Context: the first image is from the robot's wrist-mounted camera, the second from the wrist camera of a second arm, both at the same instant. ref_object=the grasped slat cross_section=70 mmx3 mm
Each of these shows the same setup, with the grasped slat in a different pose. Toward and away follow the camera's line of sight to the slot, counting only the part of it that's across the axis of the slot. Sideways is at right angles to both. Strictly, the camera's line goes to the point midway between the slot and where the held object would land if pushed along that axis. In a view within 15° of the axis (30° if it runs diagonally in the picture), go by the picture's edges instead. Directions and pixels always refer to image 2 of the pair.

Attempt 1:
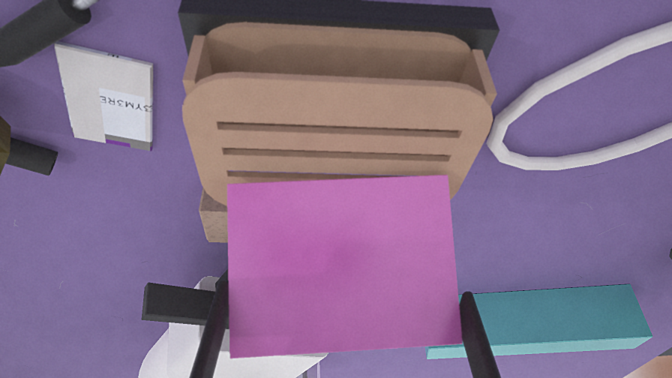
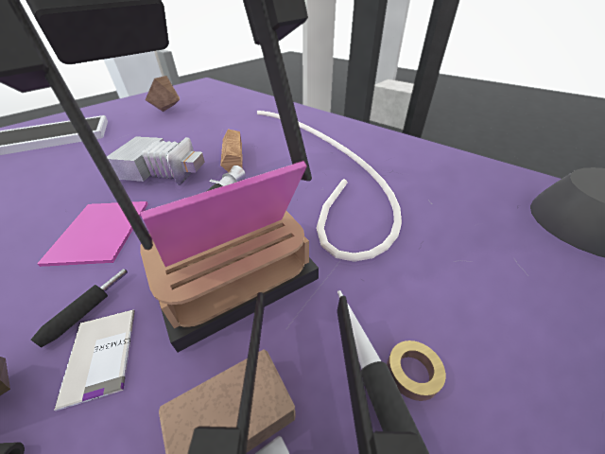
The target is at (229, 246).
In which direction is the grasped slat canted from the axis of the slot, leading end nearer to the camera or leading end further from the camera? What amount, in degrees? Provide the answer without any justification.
26° further
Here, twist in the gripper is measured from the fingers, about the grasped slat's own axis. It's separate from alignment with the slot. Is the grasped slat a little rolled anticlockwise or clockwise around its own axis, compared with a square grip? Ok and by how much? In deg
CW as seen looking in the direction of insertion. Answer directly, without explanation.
1° clockwise
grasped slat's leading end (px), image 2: (228, 239)
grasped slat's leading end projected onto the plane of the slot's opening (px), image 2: (229, 243)
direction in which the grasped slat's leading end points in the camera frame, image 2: [-0.26, 0.42, 0.87]
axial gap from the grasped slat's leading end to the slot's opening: 3.3 mm

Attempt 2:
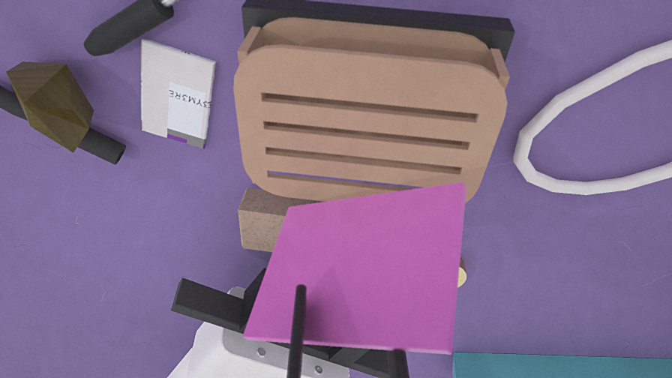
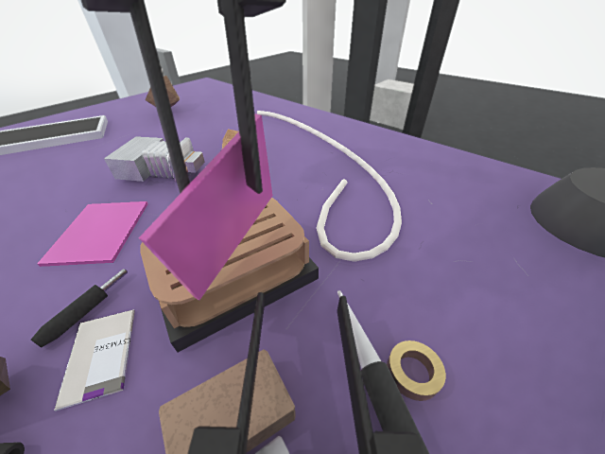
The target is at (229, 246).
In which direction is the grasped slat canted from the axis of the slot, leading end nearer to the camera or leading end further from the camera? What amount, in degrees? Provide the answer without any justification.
14° further
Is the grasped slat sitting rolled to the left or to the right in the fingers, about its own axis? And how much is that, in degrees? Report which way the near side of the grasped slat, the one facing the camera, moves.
34° right
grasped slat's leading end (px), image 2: (238, 241)
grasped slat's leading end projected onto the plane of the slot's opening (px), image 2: (241, 253)
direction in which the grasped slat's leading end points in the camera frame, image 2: [0.02, 0.55, 0.84]
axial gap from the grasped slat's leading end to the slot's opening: 9.7 mm
